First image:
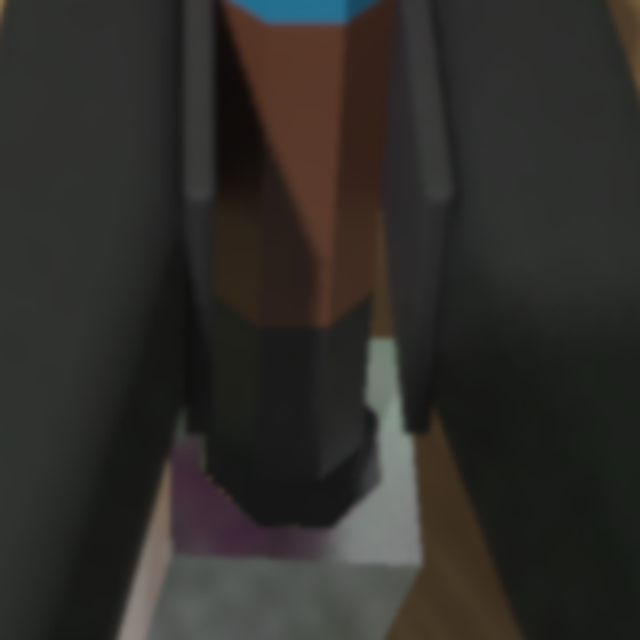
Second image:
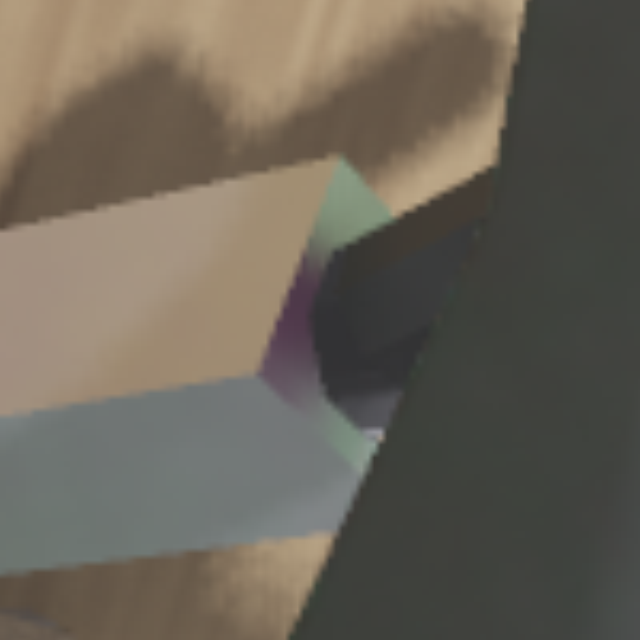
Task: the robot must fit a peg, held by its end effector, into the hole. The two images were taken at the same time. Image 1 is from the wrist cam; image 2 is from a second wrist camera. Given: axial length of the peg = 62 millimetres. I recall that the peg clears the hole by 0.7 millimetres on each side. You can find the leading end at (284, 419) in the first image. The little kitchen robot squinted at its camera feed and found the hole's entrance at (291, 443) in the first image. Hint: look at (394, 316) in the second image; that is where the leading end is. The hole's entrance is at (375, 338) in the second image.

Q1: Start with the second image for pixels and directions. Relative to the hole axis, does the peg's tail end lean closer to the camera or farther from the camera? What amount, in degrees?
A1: 4° farther

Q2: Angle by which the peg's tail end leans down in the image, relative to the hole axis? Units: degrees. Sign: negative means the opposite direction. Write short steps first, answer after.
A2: Leading end at (394, 316)
10 mm back along its center line: (536, 242)
If it were straight, that would be at (543, 289)
The difference has a component of 48.4 px up in the image
At about 18.61 px/mm, that's 48.4 / 18.61 = 2.6 mm
Its tail end leans asin(2.6 / 10) = 15° that way, so its leading end points down in the image
Final answer: -15

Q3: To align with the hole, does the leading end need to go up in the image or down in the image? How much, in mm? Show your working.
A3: Leading end at (394, 316), hole at (375, 338)
Gap along the axis ≈ 1.5 mm
Pushed straight in, it lands at (373, 320)
Its miss has a component of 18.5 px up in the image
Scale that way ≈ 17.96 px/mm
Offset = 18.5 / 17.96 = 1.0 mm
Final answer: 1.0 mm down
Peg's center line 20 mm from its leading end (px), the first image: (294, 175)
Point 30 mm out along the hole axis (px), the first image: (391, 173)
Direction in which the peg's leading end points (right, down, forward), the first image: [0.00, 0.78, 0.62]
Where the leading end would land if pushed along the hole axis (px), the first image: (280, 430)

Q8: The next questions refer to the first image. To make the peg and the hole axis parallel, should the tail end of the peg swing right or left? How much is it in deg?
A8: 11° right

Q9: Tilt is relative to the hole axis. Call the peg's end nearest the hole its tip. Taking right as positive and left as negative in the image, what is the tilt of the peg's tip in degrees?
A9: 11°
